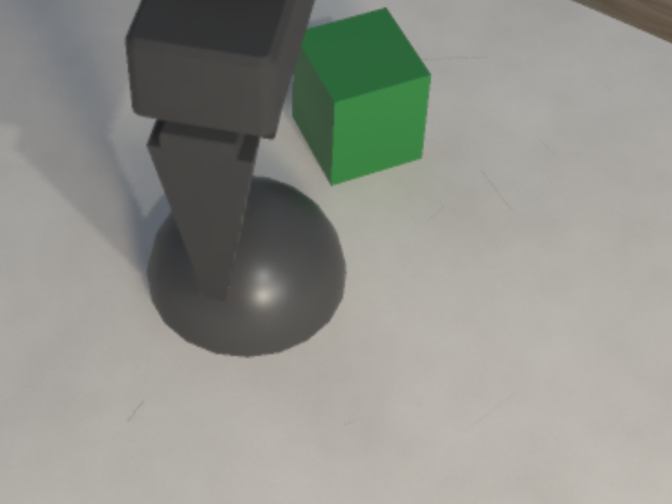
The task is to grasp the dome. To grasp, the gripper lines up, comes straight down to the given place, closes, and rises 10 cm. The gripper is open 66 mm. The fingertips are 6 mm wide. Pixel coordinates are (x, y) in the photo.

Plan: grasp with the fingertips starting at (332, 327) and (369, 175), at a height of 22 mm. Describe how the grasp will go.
The fingers miss it, and close on air.
